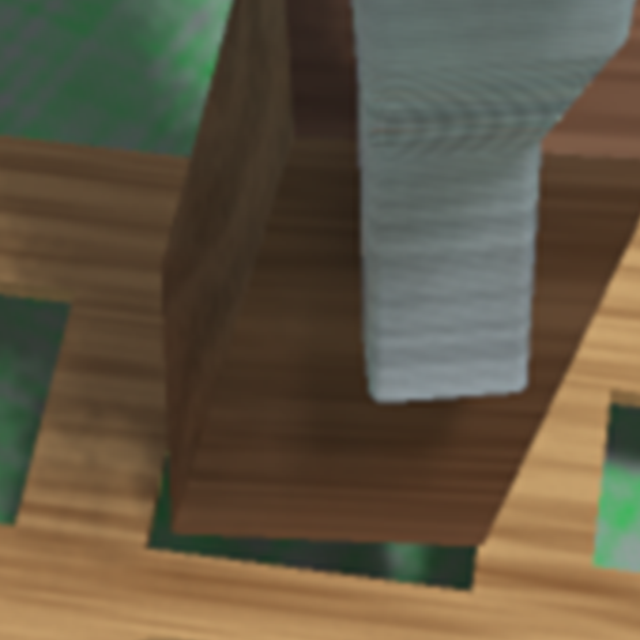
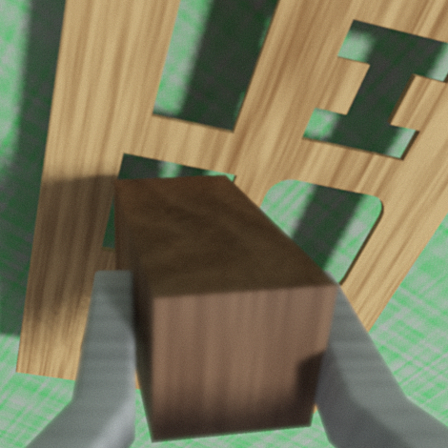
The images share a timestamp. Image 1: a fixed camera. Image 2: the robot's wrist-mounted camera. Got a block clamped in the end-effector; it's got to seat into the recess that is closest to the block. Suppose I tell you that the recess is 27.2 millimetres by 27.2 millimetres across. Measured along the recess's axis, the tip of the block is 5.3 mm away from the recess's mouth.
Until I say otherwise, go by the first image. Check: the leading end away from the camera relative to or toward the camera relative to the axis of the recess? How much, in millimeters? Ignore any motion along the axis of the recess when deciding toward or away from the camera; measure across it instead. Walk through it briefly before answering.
The first image: leading end at [318, 405], recess at [330, 440]
The second image: leading end at [168, 229], recess at [165, 214]
Let g be the gap along the axis, d the offset away from the first image's camera, and s the offset to the right in the first image
s ≈ -1.1 mm
In the first image it looks 2.9 mm out along the axis: 0.61 g + 0.79 d = 2.9
In the second image it looks 0.1 mm across the axis (right is positive): -0.96 d + 0.28 s = 0.1
Solving: g = 5.3 mm, d = -0.4 mm
So: 0.4 mm toward

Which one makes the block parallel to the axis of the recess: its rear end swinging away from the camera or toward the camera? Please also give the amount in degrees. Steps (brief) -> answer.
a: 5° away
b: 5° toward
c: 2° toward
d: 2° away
Leading end at [318, 405]
10 mm back along its center line: [342, 340]
If it were straight, that would be at [321, 329]
The difference has a component of 8.9 px toward the camera
At about 9.53 px/mm, that's 8.9 / 9.53 = 0.9 mm
Its rear end leans asin(0.9 / 10) = 5° that way, so its leading end points away from the camera
So: a

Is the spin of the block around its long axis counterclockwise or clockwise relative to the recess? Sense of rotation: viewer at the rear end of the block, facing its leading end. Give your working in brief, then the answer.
Across its leading end, its midline runs from [166, 398] to [468, 413]
Matched to the recess, that would run from [168, 370] to [468, 441]
So it's rolled about 12° counterclockwise
So: Counterclockwise

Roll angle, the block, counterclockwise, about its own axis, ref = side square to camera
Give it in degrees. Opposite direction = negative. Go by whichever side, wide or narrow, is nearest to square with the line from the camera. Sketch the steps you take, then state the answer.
Across its leading end, its midline runs from [166, 398] to [468, 413]
Square to the camera, that would run from [173, 352] to [464, 458]
So it's rolled about 20° counterclockwise
So: 20

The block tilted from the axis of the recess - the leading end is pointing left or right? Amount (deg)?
10° left

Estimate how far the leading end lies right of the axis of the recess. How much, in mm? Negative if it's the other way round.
-1.1

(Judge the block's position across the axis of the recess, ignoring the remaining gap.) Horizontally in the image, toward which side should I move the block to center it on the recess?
The right.
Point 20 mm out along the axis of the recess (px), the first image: [336, 288]
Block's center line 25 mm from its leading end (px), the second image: [193, 278]
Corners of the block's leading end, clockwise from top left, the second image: [113, 179], [225, 174], [217, 274], [115, 281]
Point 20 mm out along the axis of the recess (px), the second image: [172, 261]
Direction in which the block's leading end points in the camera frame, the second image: [-0.12, -0.44, 0.89]
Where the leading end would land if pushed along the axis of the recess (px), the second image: [166, 218]
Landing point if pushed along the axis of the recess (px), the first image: [317, 444]
